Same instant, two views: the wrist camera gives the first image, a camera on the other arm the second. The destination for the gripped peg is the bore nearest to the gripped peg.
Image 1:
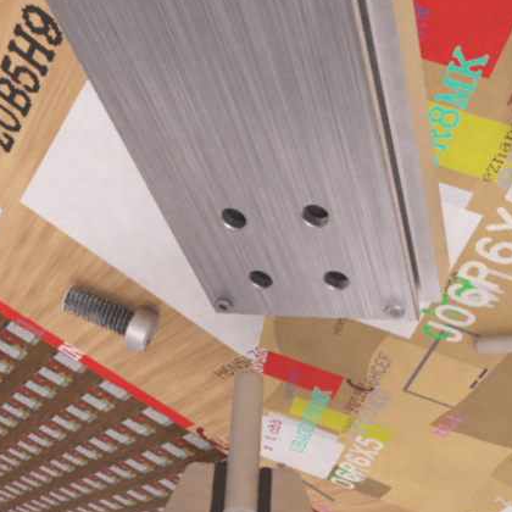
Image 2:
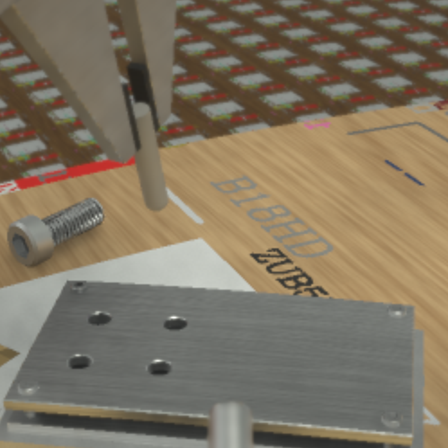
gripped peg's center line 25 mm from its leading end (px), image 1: [242, 485]
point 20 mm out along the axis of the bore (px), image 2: [156, 305]
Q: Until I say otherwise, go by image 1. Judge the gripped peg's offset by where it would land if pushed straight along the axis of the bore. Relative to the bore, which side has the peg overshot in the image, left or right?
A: Left
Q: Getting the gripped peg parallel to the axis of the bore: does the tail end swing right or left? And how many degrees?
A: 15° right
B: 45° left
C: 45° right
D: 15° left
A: D
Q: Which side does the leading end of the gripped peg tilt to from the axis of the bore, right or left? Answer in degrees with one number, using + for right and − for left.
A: -15
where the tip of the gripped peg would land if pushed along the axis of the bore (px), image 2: [166, 368]
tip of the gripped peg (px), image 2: [158, 208]
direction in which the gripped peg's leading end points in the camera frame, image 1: [0.06, -0.81, 0.58]
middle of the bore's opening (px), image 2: [159, 367]
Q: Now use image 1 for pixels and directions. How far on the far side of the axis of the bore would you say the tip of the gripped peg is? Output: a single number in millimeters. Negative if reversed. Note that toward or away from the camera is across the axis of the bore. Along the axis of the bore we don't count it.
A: -1.9
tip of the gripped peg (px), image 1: [250, 370]
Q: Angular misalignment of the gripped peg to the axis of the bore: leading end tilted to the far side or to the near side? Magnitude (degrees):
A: far side, 5°
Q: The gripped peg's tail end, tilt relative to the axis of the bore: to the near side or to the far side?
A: near side
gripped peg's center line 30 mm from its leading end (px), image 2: [136, 111]
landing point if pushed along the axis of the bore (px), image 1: [314, 210]
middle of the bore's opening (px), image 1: [314, 216]
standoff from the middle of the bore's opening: 48.8 mm
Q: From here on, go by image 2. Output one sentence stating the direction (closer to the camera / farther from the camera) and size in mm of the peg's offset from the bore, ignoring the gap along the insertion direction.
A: The peg is 0.9 mm closer to the camera.
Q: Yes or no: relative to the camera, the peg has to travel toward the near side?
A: No
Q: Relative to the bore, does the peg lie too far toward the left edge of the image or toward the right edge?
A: It lies too far toward the right edge.
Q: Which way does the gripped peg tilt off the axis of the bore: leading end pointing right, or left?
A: right
